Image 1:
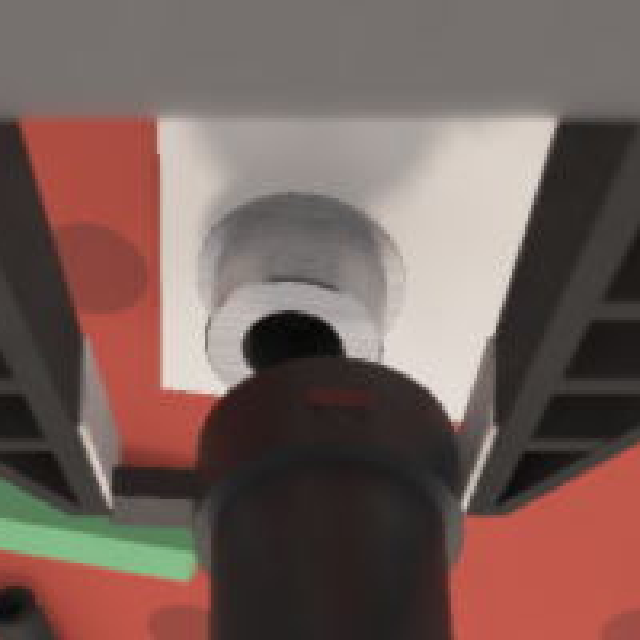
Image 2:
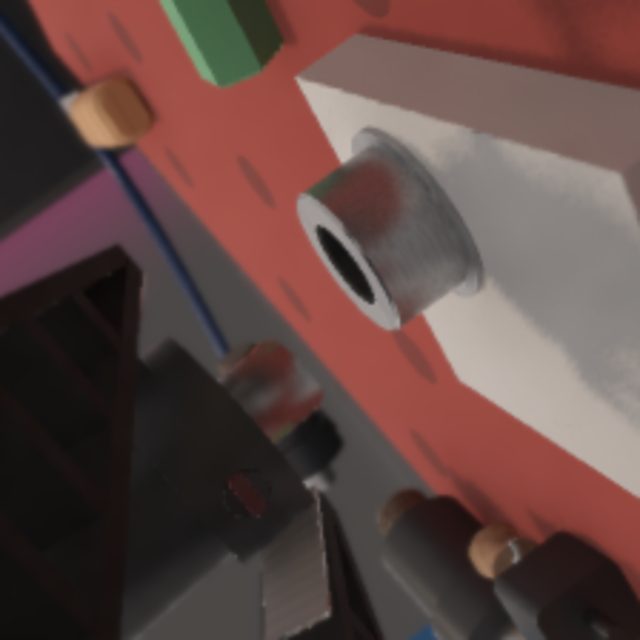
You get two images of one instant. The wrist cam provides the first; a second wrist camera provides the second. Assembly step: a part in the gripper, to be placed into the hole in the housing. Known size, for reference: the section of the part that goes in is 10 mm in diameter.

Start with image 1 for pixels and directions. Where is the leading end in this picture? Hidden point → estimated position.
(325, 394)
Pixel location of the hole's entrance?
(293, 351)
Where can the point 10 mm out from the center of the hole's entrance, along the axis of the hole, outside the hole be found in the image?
(285, 417)
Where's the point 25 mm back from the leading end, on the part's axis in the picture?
(329, 582)
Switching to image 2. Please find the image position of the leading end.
(297, 367)
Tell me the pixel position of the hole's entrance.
(345, 265)
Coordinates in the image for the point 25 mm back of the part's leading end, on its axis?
(135, 511)
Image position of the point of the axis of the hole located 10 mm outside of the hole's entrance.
(277, 313)
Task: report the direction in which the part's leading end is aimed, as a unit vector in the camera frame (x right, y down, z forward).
[0.75, -0.66, 0.06]
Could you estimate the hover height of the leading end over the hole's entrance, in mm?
12 mm
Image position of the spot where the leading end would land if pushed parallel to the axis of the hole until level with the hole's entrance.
(383, 305)
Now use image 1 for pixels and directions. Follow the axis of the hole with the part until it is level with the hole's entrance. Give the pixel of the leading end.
(333, 309)
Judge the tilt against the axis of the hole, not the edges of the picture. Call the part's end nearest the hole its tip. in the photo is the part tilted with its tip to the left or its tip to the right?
left
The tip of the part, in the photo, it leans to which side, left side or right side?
left
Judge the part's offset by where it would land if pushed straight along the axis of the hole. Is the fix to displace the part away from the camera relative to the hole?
Yes
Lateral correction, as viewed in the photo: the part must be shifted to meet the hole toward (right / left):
Left
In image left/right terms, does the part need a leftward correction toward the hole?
Yes
